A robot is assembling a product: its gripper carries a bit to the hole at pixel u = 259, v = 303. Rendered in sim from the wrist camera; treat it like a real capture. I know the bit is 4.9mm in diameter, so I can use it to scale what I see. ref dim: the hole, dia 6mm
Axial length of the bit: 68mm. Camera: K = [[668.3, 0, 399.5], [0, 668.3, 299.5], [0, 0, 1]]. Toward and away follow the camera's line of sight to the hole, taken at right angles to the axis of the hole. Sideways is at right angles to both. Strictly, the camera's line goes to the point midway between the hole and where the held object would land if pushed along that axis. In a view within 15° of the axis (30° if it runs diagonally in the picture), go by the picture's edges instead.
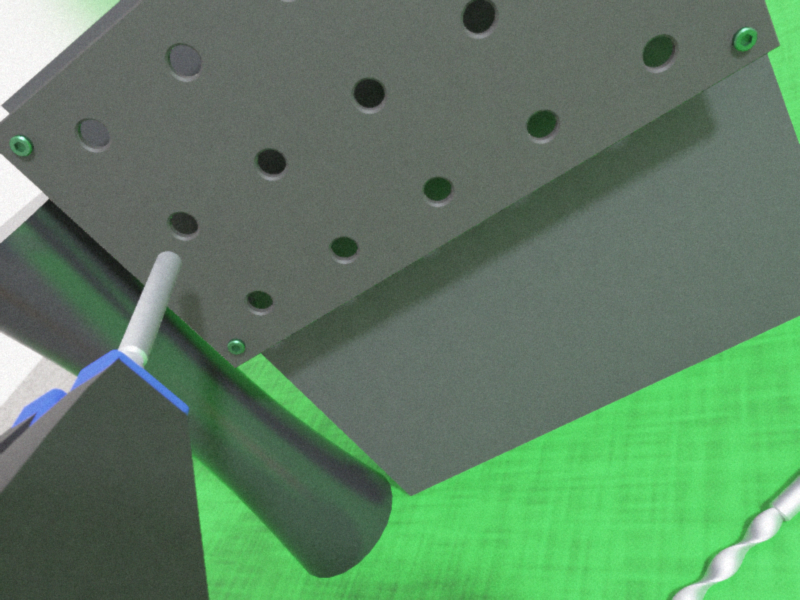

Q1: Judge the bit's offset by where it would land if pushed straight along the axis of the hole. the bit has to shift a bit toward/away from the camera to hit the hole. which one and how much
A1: away, 10.8 mm
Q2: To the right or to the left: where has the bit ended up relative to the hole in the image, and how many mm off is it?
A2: To the left, 20.6 mm
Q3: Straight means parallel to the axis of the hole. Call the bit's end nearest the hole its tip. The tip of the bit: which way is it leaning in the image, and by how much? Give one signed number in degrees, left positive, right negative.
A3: 3°
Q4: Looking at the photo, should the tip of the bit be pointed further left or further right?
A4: It should be pointed further right.
